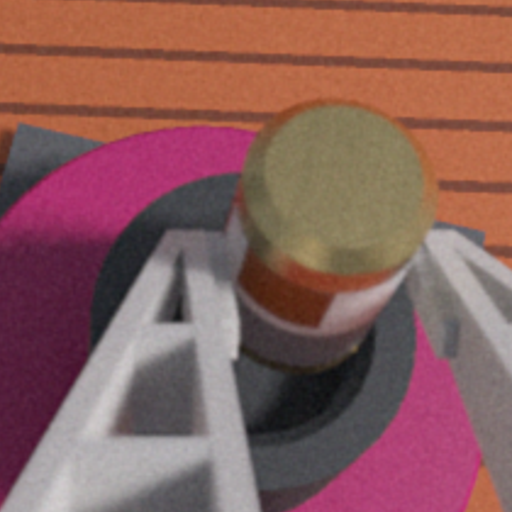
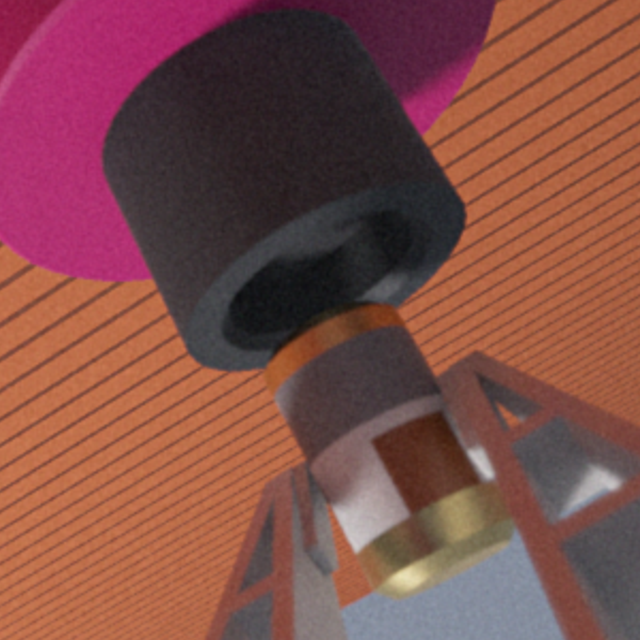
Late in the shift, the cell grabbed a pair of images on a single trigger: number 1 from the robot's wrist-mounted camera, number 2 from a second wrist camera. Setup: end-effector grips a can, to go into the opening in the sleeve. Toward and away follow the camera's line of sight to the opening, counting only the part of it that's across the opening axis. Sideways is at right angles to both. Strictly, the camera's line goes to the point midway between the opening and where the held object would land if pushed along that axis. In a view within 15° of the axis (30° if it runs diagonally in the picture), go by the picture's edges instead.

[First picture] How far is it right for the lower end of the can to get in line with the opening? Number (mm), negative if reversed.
-2.7

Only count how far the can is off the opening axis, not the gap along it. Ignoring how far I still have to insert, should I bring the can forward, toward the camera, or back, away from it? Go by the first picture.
I should bring it forward.

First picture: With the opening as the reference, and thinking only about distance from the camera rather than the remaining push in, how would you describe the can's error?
Further from the camera than the target

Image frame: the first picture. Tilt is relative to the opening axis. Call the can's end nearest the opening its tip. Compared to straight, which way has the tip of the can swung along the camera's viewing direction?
Toward the camera

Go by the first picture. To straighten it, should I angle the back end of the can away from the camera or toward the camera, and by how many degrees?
Toward the camera, 4 degrees

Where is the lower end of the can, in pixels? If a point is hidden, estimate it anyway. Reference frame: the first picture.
(289, 301)

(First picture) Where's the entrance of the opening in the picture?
(253, 323)

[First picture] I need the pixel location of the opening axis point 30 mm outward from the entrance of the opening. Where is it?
(290, 246)

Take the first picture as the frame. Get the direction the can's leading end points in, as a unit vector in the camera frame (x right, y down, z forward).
[-0.04, 0.46, 0.89]

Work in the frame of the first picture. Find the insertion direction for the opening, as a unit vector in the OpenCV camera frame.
[-0.03, 0.39, 0.92]

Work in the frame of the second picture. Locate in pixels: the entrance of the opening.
(327, 285)

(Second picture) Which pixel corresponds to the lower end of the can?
(323, 333)

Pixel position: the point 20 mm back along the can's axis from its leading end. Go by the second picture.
(394, 462)

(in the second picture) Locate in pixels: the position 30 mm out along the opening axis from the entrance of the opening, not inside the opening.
(433, 476)

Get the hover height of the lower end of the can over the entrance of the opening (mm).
5.2

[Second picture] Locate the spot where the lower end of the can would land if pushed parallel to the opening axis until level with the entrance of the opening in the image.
(307, 302)

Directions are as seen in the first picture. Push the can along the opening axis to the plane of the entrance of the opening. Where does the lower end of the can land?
(282, 312)

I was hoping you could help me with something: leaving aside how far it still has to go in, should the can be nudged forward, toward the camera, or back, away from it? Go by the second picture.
forward

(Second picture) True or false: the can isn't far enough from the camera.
False

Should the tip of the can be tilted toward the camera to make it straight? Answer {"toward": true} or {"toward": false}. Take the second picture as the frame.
{"toward": false}

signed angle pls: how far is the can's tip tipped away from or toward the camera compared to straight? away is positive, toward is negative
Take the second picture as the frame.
-4°
